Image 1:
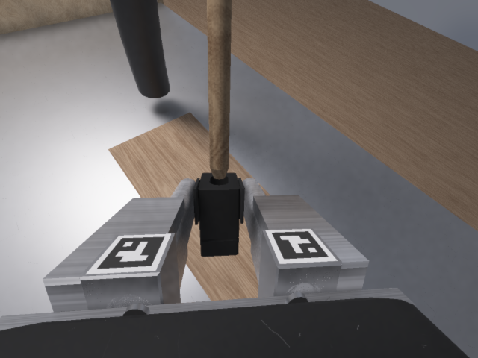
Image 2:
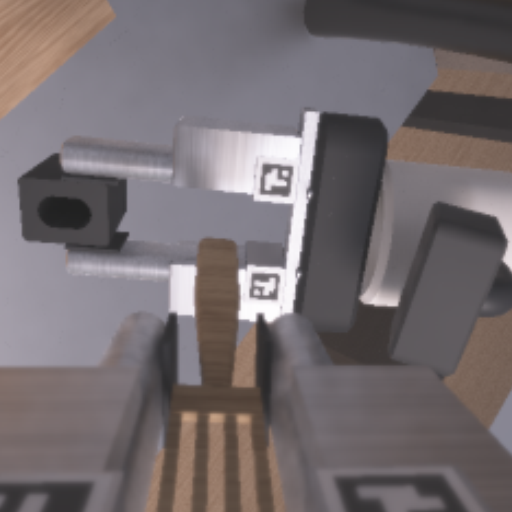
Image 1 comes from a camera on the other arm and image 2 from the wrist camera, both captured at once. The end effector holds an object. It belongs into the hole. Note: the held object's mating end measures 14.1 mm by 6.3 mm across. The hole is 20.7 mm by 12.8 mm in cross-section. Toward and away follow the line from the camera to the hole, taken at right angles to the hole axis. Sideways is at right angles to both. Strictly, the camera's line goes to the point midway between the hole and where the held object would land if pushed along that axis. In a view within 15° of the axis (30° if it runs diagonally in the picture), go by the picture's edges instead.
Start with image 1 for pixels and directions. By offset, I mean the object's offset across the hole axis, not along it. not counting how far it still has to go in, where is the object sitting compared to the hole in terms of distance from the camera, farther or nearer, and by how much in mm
nearer, 61 mm
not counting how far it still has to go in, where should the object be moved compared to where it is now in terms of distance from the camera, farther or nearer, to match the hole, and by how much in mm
farther, 61 mm
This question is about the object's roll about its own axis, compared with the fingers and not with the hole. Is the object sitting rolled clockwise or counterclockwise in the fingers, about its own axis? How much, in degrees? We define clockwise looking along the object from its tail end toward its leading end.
clockwise, 3.4°
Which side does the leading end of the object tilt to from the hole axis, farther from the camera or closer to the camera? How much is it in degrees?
0.0°
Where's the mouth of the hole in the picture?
(219, 179)
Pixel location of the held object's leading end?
(219, 175)
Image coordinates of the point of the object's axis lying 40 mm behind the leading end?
(219, 41)
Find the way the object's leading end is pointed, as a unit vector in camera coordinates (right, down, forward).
[-0.03, 0.95, 0.33]
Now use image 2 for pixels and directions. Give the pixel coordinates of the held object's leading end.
(217, 243)
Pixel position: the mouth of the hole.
(64, 213)
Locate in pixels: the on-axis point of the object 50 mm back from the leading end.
(217, 298)
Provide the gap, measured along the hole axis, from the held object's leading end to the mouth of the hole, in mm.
23 mm
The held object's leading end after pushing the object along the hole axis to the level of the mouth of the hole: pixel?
(217, 224)
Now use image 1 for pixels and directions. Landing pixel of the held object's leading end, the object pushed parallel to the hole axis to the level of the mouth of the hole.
(219, 231)
